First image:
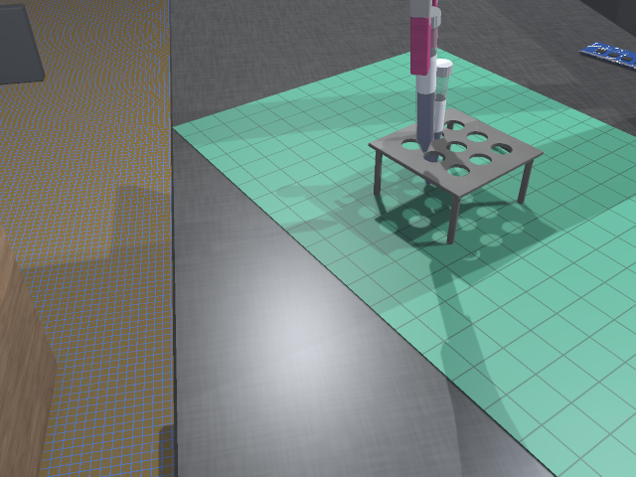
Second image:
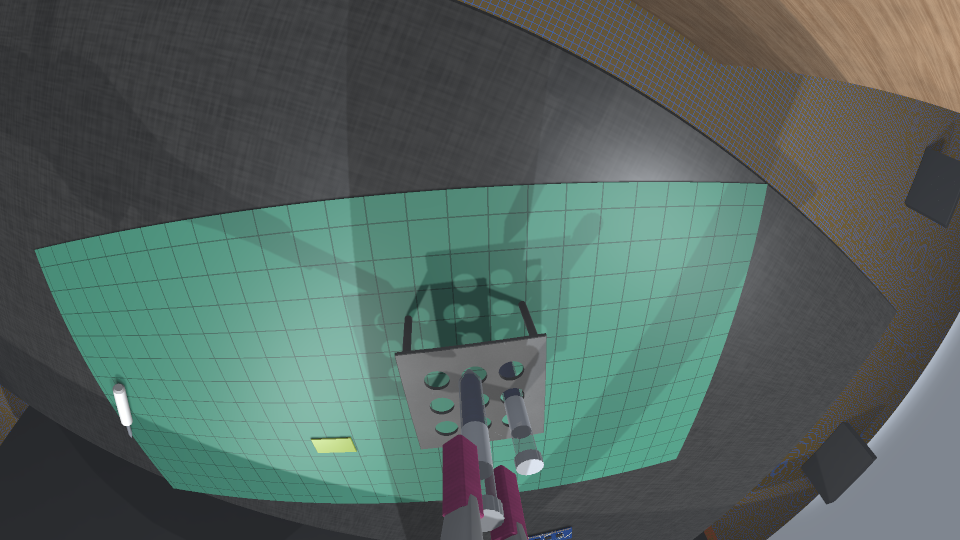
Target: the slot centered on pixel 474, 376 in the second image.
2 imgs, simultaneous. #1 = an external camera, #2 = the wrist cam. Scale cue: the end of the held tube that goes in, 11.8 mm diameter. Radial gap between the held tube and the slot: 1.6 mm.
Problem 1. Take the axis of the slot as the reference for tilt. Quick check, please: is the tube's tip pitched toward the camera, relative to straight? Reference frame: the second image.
No
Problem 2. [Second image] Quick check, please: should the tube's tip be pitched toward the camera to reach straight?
Yes
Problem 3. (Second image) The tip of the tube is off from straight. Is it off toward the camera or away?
away
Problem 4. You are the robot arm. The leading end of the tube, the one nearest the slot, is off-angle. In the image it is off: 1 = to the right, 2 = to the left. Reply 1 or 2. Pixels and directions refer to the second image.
1
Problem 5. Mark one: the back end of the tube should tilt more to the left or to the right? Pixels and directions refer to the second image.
right
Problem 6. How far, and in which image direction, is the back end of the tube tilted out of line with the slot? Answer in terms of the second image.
1.5° to the left
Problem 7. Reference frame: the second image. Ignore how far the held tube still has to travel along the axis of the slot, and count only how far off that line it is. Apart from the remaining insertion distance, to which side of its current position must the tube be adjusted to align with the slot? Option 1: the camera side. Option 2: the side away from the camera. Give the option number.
2
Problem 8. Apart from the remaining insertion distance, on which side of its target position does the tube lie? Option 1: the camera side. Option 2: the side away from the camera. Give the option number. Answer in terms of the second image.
1
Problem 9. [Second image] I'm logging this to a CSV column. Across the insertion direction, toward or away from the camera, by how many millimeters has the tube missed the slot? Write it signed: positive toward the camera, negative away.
13.5
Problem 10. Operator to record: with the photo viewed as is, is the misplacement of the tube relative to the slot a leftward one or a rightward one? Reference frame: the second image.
Leftward
